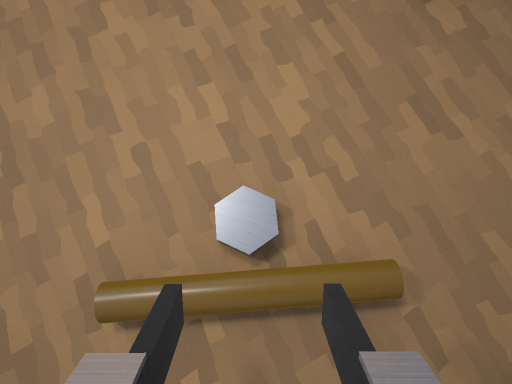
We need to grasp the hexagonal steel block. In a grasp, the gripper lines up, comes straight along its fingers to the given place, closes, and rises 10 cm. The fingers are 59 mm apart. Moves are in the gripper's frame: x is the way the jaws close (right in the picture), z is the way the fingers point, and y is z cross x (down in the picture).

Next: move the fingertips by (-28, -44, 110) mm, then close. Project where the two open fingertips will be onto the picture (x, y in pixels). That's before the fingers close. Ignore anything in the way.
(173, 163) and (255, 163)

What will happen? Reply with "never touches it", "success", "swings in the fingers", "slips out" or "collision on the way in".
never touches it
